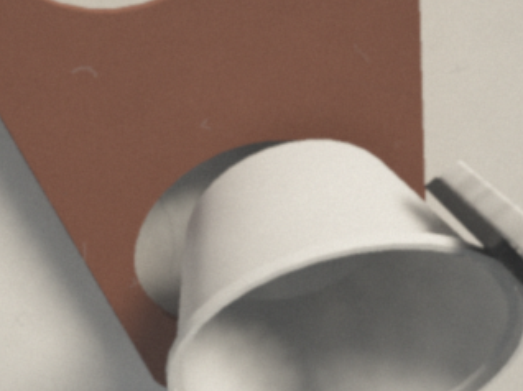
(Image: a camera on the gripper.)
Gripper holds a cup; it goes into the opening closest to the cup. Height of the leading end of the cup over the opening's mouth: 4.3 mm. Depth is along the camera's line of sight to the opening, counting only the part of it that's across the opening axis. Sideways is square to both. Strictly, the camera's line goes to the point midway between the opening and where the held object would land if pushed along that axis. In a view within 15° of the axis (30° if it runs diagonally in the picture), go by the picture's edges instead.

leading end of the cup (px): (287, 230)
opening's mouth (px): (251, 249)
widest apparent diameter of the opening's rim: 246 px
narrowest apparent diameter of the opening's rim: 177 px
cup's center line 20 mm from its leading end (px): (313, 303)
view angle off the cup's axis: 44°
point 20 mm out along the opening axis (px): (280, 312)
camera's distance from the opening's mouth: 12.9 cm
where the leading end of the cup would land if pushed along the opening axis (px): (280, 218)
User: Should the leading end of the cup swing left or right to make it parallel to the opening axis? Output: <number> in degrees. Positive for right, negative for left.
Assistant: -6
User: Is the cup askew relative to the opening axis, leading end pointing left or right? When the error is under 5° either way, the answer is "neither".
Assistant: right
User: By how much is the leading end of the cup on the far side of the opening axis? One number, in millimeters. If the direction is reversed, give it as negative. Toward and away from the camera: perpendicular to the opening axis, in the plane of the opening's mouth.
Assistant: -4
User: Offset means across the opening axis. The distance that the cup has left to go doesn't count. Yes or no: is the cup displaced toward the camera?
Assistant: Yes
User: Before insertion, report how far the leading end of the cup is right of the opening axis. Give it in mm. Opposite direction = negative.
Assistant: 8
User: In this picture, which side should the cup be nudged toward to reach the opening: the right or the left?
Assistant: It should be nudged toward the left.
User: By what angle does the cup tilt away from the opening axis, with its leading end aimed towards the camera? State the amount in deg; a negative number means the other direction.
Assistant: 2
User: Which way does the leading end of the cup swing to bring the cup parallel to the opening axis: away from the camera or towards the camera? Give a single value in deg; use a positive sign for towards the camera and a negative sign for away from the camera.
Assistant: -2
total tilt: 7°
